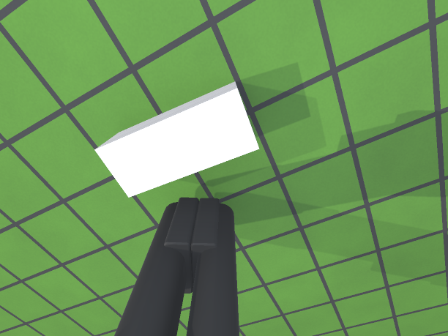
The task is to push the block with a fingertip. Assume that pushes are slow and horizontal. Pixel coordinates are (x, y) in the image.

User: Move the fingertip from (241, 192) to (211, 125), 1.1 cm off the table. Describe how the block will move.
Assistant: It slides, and turns counterclockwise by about 45° (seen from above).
